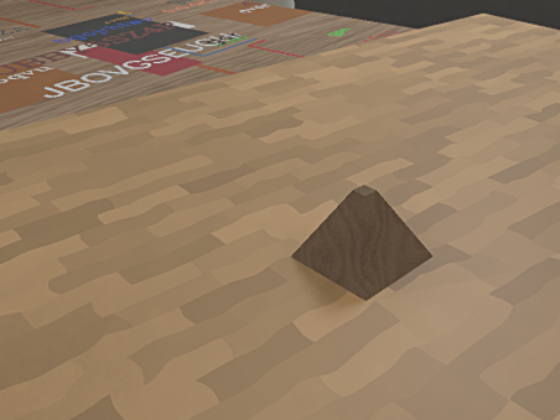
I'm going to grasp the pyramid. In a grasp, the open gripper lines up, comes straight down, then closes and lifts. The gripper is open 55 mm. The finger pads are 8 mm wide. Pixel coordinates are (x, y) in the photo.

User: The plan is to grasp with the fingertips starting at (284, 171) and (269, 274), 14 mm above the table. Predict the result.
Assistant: The fingers miss it, and close on air.
